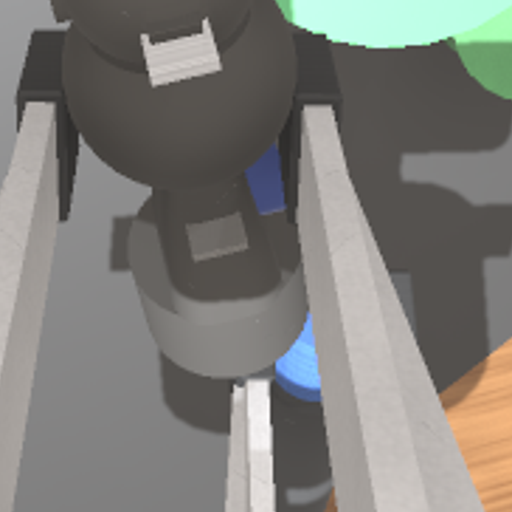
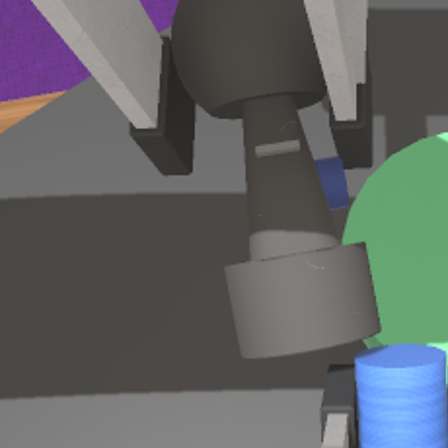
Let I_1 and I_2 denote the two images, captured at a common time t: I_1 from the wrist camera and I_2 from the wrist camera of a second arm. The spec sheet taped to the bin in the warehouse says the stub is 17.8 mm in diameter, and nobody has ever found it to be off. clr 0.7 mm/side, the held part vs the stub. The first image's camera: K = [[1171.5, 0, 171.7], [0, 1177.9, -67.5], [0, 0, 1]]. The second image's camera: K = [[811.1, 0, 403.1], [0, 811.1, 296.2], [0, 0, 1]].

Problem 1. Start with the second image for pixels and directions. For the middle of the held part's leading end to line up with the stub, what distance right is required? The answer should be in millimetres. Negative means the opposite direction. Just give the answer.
17

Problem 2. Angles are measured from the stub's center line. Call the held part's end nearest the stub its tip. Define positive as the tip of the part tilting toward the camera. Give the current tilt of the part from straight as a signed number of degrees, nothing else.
8

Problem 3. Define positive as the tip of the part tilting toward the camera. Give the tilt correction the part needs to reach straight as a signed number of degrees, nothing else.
-8

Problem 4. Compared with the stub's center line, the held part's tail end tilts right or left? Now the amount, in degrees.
8° left

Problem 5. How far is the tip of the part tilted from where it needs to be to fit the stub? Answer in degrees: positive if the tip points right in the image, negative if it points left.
+8°

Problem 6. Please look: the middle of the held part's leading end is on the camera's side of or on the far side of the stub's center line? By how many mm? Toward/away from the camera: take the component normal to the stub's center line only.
0 mm
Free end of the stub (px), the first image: (326, 297)
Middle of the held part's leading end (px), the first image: (227, 299)
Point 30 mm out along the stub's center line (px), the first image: (347, 210)
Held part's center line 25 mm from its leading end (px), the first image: (208, 210)
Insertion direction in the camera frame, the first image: [0.00, 0.66, 0.76]
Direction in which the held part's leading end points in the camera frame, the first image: [0.14, 0.73, 0.66]
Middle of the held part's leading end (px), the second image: (312, 343)
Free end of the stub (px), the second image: (400, 355)
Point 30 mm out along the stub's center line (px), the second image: (394, 200)
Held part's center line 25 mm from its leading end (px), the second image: (288, 214)
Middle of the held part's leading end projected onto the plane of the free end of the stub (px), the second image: (313, 360)
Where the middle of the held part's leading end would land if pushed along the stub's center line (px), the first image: (226, 307)
